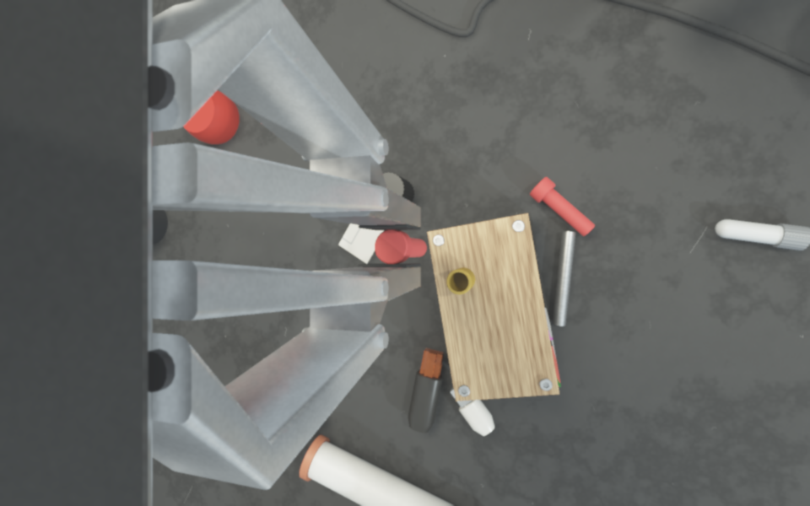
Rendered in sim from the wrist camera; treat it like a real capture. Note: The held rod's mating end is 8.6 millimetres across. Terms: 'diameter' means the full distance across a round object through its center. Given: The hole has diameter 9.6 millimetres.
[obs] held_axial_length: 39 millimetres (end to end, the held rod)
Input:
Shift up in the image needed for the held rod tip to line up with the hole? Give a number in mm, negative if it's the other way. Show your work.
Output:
Tip at (418, 247), hole at (458, 282)
Gap along the axis ≈ 6.4 mm
Pushed straight in, it lands at (421, 247)
Its miss has a component of 33.7 px up in the image
Scale that way ≈ 2.04 px/mm
Offset = 33.7 / 2.04 = 16.5 mm
Answer: -16.5

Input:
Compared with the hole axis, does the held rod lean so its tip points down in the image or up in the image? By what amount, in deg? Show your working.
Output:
Tip at (418, 247)
30 mm back along its center line: (397, 246)
If it were straight, that would be at (400, 248)
The difference has a component of 1.9 px up in the image
At about 2.43 px/mm, that's 1.9 / 2.43 = 0.8 mm
Its back end leans asin(0.8 / 30) = 2° that way, so its tip points down in the image
Answer: Down, 2°

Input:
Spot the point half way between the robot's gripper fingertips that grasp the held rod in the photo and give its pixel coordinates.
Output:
(397, 246)

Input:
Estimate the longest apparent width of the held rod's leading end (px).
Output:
16 px

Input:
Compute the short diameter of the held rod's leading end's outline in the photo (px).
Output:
15 px

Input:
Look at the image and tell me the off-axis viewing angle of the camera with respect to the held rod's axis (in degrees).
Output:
16°

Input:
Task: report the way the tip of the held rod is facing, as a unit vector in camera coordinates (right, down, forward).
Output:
[0.31, 0.00, 0.95]

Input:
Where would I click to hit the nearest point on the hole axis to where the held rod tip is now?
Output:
(456, 283)

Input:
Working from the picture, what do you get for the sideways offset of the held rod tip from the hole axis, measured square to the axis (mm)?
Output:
24.9 mm
